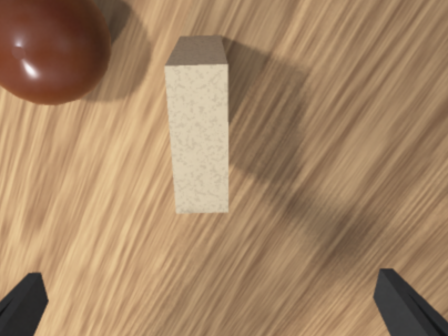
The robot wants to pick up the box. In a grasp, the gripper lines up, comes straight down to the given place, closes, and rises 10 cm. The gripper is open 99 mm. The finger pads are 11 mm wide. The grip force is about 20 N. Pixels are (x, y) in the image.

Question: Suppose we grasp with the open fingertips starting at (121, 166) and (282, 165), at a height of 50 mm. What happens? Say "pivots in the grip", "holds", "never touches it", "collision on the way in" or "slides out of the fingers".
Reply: holds
